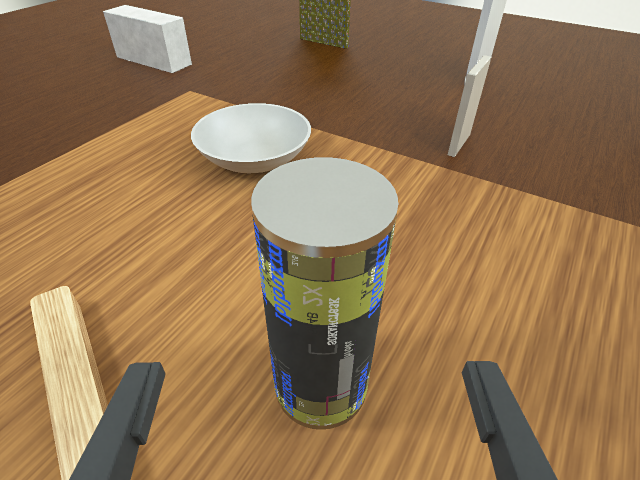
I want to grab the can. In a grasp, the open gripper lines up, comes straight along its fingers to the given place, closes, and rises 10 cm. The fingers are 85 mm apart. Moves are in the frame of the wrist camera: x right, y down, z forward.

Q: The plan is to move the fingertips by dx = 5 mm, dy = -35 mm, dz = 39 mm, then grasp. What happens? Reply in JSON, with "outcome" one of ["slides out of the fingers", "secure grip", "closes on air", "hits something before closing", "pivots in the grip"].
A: {"outcome": "secure grip"}

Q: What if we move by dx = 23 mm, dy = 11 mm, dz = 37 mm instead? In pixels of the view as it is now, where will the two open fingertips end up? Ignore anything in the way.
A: (263, 366) and (492, 365)

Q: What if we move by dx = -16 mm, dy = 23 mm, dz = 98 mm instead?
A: (202, 354) and (368, 353)

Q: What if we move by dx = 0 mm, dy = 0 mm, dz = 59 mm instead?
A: (215, 324) and (416, 324)

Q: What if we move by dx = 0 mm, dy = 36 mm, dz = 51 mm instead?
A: (210, 417) and (420, 416)
